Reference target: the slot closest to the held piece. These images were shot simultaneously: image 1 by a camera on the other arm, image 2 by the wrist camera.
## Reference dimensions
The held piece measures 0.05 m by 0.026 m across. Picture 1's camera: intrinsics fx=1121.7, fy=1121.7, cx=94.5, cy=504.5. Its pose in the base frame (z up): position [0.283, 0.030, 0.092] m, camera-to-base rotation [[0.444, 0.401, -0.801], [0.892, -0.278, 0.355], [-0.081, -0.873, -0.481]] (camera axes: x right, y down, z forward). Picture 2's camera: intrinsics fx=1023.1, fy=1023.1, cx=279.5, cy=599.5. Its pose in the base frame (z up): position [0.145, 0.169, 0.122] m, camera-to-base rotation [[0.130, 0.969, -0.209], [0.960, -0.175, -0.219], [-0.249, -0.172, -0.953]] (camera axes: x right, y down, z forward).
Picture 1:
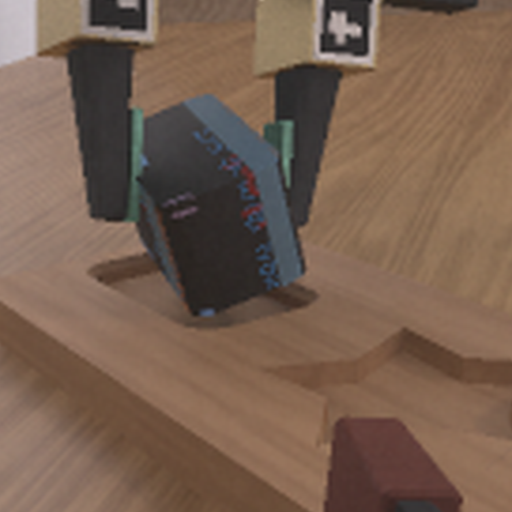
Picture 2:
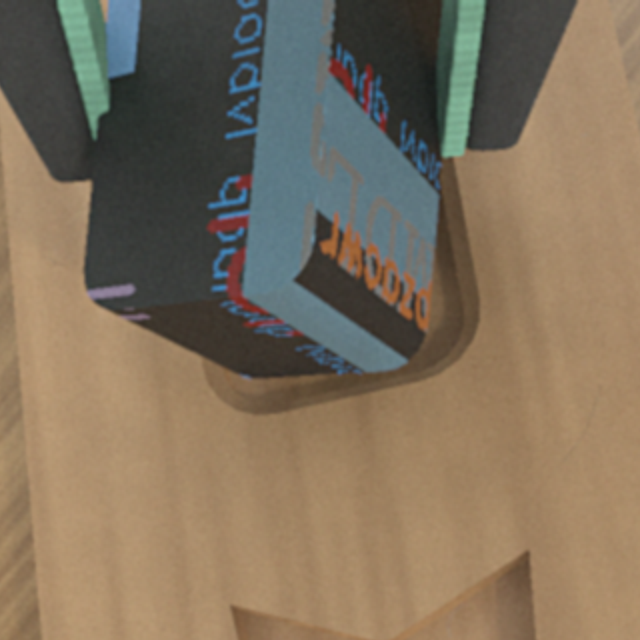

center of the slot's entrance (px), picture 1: (196,282)
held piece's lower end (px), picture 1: (217,252)
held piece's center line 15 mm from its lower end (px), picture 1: (200,191)
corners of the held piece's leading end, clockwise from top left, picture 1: (135,233), (236,192), (313,273), (195,322)
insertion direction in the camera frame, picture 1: [0.08, 0.87, 0.48]
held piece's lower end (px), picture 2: (336,159)
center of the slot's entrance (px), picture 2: (313,178)
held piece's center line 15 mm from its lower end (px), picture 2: (268,93)
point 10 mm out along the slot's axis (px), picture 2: (293,128)
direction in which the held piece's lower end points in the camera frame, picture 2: [0.51, 0.07, 0.86]
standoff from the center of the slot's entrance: 7 mm
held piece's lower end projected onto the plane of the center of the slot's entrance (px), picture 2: (347,192)
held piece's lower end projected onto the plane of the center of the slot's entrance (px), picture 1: (218,282)

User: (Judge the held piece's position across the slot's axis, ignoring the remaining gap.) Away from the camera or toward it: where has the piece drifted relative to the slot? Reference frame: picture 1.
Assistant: Toward it

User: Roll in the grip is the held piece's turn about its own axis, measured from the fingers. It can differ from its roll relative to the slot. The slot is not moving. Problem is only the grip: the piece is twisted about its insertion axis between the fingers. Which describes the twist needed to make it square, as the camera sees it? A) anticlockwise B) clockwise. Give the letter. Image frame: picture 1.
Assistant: A

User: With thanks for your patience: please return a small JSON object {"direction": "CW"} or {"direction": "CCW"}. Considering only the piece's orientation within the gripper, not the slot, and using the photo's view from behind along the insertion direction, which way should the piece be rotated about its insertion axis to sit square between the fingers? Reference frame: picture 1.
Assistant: {"direction": "CCW"}

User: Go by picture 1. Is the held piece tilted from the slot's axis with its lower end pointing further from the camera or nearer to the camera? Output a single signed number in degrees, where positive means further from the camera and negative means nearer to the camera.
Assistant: +10.7

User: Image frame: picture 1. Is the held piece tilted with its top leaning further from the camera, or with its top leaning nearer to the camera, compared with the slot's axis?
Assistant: nearer

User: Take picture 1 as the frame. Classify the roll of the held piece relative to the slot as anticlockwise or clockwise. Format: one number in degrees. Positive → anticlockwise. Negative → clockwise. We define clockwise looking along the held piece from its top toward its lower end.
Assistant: -15.4

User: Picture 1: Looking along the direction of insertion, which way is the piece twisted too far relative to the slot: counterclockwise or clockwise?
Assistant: clockwise
